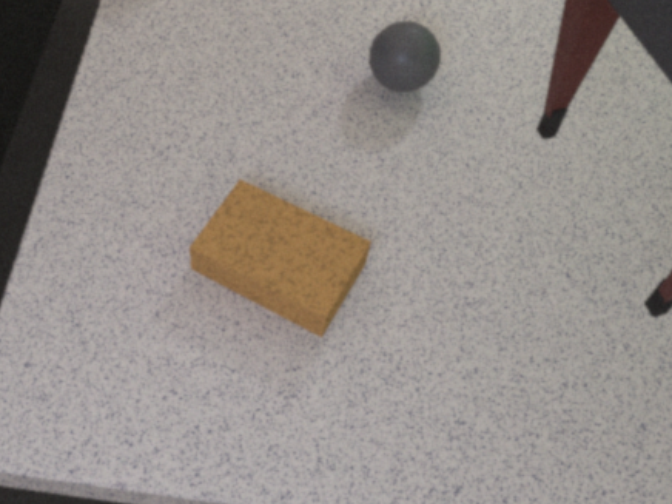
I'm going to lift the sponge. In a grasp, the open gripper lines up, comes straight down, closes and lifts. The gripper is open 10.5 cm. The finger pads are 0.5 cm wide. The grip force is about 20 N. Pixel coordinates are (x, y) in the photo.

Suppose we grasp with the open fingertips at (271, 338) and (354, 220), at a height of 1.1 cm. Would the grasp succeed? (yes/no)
yes
